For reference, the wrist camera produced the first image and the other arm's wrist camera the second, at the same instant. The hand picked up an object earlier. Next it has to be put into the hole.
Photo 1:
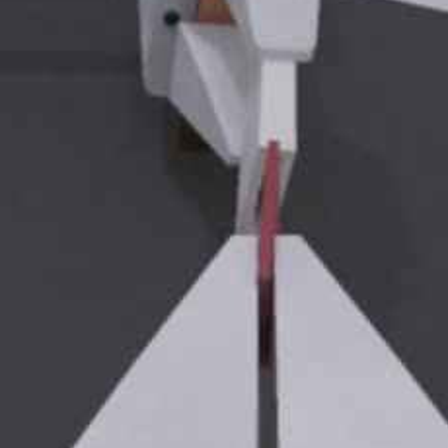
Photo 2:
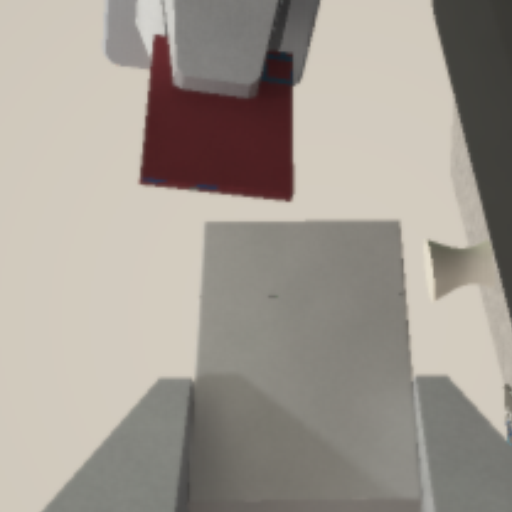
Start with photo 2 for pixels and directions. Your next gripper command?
Tilt the object's tail end 2 degrees away from the viewer, pivoting on its leading end. Turn it 11 degrees clockwise, as seen from its tail end. Move the object 13 mm to the right. Then slide it straight in.
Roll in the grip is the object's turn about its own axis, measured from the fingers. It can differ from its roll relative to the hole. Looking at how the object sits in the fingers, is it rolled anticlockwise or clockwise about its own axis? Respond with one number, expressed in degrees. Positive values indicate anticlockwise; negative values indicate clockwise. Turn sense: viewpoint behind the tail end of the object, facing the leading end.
0
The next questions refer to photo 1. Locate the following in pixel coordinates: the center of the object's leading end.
(273, 187)
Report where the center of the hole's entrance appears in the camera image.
(263, 199)
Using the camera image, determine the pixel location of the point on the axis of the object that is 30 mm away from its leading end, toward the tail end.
(264, 315)
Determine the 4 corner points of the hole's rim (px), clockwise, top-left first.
(268, 156), (282, 158), (259, 239), (247, 237)
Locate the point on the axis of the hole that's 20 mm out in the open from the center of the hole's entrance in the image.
(261, 274)
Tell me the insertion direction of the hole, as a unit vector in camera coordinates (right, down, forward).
[0.07, -0.70, 0.71]
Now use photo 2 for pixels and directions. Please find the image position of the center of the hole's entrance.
(302, 236)
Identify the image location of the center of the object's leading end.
(216, 189)
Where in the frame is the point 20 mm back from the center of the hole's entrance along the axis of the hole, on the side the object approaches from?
(301, 141)
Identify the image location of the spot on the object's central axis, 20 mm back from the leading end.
(221, 97)
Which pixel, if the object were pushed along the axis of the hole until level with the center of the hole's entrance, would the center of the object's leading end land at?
(214, 236)
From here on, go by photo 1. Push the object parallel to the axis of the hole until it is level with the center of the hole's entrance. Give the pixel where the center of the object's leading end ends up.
(274, 153)
